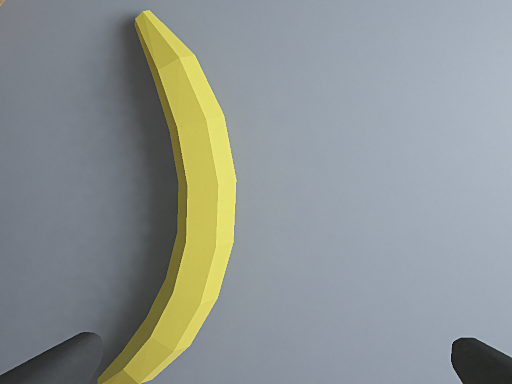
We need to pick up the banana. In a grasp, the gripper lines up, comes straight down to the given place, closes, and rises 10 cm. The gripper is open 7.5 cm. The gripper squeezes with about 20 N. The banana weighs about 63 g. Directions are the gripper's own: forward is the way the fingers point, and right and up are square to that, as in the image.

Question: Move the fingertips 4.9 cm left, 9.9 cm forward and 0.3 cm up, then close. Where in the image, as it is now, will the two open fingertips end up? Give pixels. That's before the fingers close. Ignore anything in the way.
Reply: [86, 220] and [247, 220]

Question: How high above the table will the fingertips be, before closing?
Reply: 0.9 cm

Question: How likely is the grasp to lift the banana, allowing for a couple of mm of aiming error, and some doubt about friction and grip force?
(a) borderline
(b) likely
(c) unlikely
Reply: b
